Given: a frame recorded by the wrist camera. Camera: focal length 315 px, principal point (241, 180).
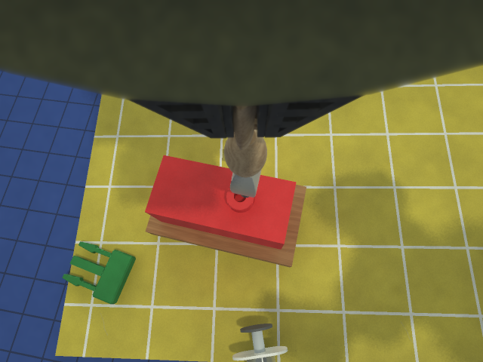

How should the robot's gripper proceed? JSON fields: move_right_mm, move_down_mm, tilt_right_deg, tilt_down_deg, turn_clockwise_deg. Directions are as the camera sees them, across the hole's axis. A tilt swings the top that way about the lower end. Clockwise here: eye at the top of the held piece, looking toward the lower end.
{"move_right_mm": -4.6, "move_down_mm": -2.9, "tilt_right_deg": -3, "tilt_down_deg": -1, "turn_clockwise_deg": 0}
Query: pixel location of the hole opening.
(240, 196)
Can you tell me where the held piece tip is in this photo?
(246, 191)
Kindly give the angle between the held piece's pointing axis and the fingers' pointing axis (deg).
0 degrees
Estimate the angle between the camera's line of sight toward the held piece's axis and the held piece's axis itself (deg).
15 degrees
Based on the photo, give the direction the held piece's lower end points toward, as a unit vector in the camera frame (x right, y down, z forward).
[0.02, 0.29, 0.96]
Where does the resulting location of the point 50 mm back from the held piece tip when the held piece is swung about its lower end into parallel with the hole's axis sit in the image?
(239, 155)
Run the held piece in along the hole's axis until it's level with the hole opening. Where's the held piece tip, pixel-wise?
(247, 200)
